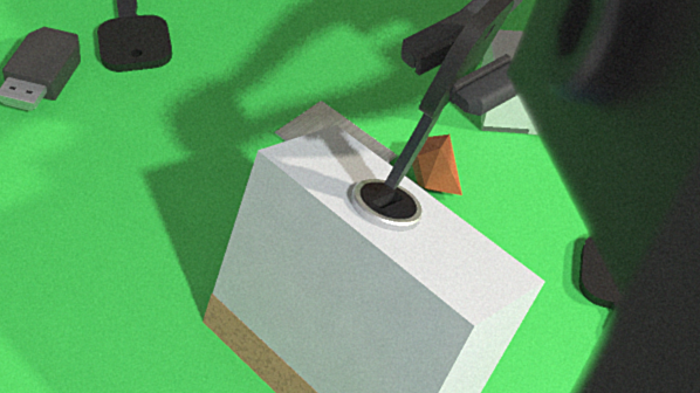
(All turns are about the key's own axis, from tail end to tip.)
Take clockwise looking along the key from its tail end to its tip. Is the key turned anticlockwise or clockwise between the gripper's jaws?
anticlockwise
